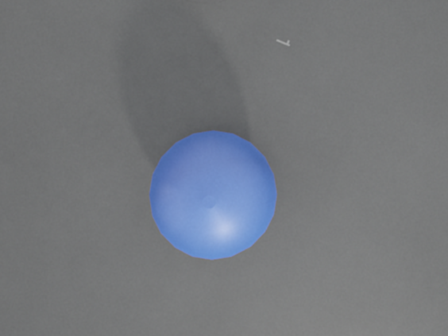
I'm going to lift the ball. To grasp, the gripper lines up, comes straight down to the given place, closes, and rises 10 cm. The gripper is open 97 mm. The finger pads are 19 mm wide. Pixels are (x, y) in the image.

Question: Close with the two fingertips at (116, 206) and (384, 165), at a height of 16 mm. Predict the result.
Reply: It's held firmly, and lifts cleanly.
